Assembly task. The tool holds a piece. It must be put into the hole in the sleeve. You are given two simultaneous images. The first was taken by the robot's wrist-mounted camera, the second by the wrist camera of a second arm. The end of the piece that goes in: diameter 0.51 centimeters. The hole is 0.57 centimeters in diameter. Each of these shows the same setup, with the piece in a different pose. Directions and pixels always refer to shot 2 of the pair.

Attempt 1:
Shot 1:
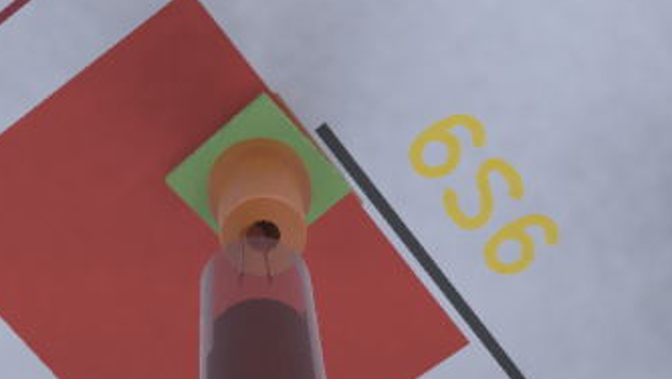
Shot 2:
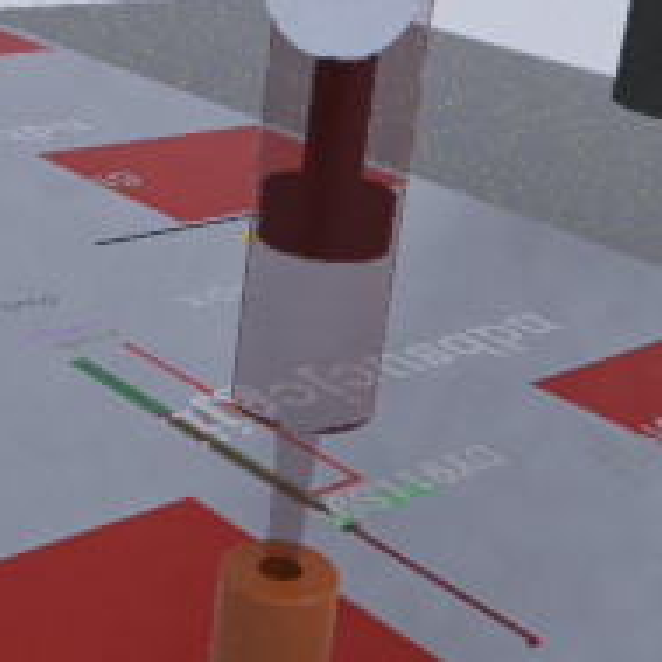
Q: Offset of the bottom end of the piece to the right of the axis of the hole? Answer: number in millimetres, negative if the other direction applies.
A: 0

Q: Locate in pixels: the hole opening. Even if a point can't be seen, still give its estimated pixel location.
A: (280, 568)

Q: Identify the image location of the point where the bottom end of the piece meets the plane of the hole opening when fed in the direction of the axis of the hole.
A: (282, 560)

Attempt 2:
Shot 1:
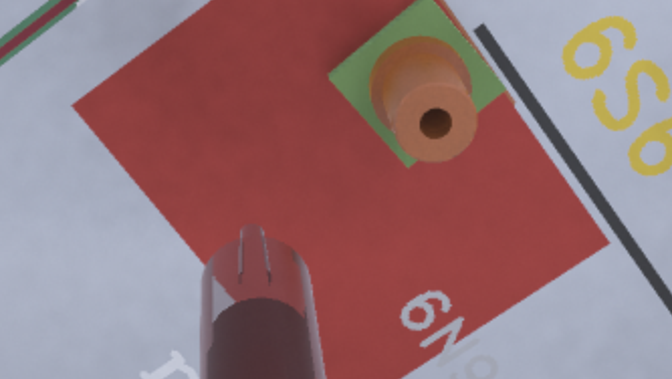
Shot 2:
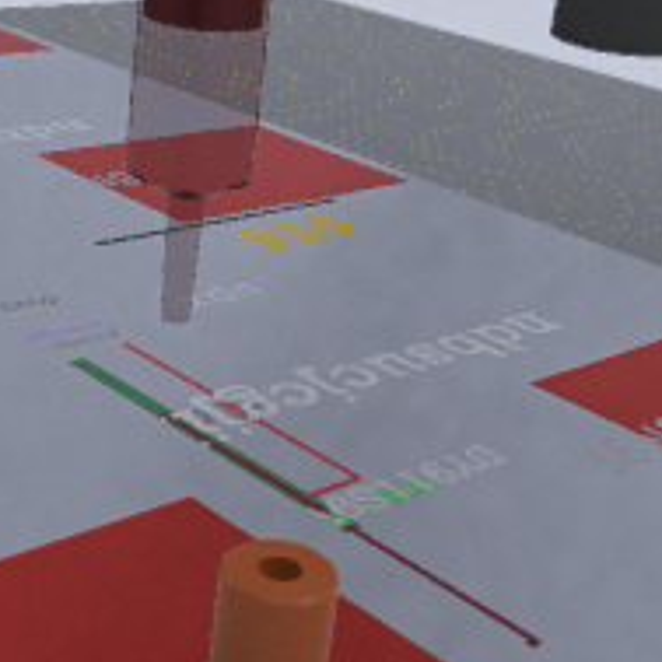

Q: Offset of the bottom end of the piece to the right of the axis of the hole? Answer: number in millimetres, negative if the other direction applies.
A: -17

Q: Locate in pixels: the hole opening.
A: (280, 568)

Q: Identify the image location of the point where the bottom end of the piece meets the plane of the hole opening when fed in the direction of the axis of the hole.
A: (163, 441)

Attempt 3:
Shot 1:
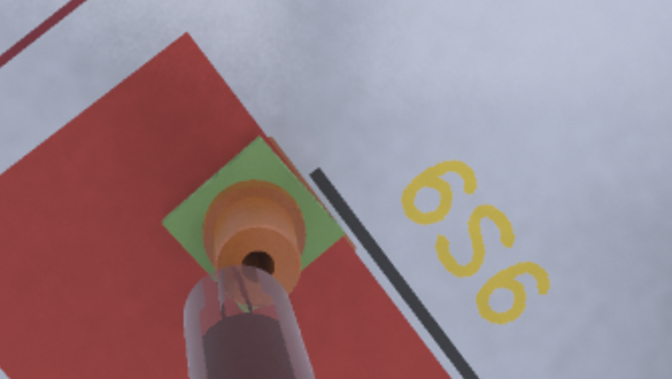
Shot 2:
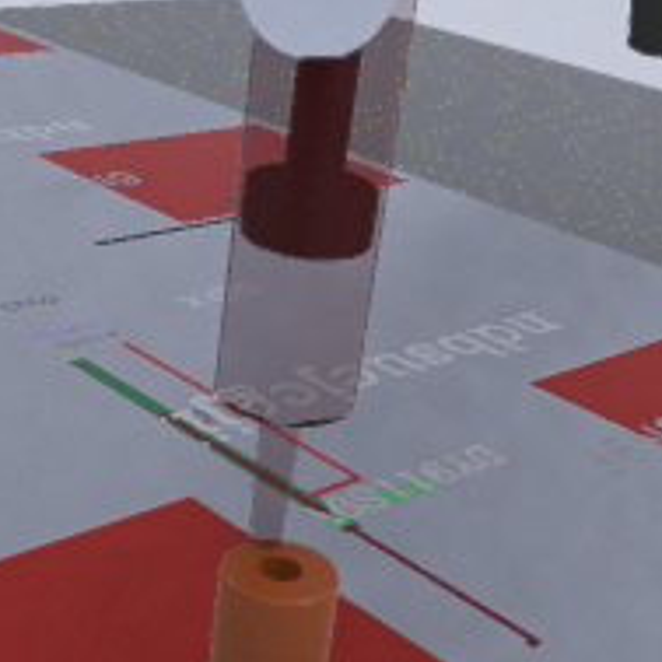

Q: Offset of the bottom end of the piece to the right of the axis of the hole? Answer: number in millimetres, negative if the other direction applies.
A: -2

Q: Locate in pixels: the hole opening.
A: (280, 568)

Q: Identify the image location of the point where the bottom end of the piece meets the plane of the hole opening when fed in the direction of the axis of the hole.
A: (264, 547)

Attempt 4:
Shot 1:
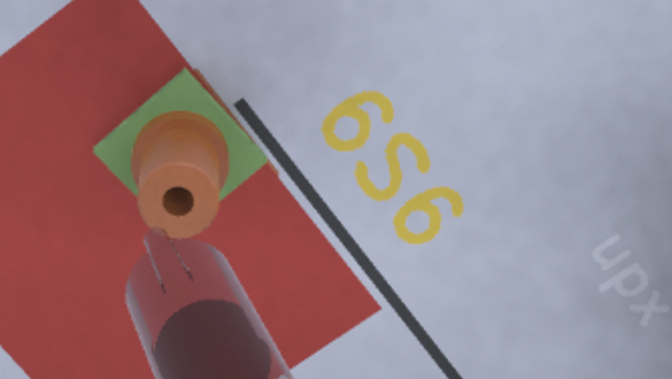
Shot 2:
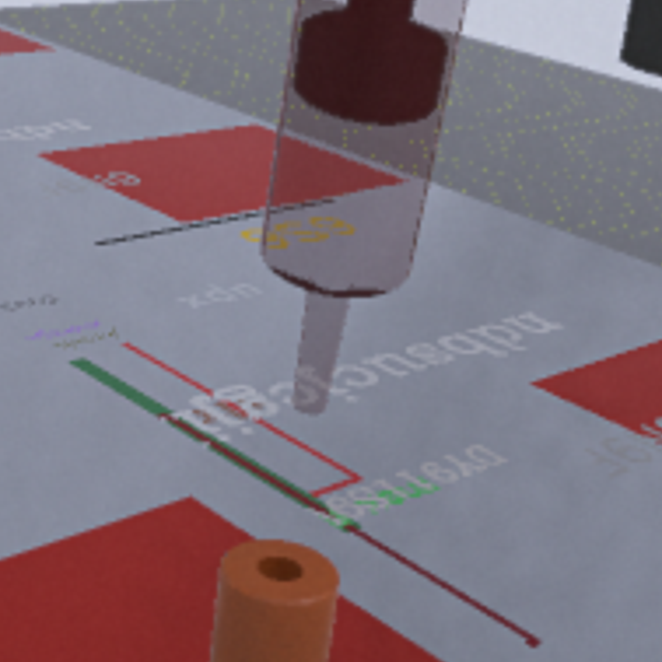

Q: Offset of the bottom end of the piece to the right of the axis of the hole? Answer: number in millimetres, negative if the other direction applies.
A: +1

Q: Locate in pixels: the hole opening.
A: (280, 568)

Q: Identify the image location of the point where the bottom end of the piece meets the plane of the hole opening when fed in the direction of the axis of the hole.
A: (289, 555)
